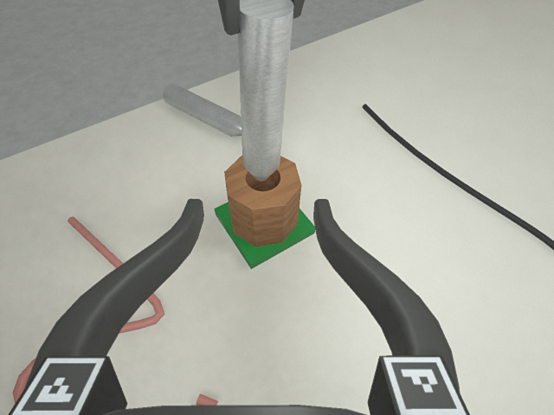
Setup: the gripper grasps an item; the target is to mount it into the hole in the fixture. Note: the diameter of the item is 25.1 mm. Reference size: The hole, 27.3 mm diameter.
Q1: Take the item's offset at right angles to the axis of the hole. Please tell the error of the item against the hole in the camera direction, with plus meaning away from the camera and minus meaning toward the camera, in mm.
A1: -13.7 mm

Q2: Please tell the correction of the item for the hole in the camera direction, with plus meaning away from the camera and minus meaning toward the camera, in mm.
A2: +13.7 mm

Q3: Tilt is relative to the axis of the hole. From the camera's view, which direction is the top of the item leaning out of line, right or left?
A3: Right

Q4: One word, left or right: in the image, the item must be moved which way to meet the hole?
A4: right

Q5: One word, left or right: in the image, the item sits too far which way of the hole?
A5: left

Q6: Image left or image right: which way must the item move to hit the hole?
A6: Image right
